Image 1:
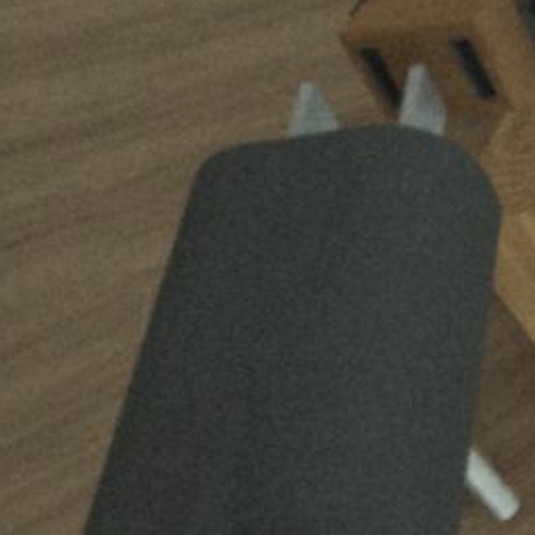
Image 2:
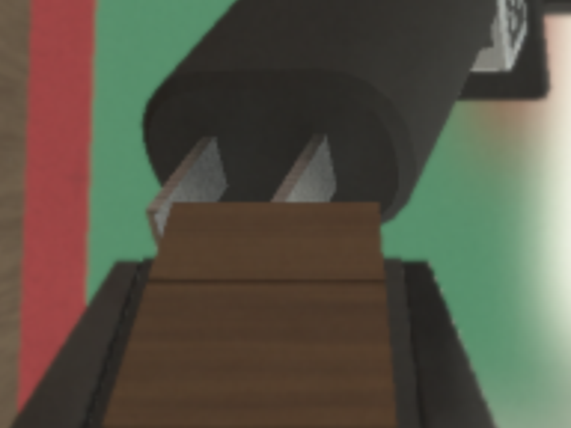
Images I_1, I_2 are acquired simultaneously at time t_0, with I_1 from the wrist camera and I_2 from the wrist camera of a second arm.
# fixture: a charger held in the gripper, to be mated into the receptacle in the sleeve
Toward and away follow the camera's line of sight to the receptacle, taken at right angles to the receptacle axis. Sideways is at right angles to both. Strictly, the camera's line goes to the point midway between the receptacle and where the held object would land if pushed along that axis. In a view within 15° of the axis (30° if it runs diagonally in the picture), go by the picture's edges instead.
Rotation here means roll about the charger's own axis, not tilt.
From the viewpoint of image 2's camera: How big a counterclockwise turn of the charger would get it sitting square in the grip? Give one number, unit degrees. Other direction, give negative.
0
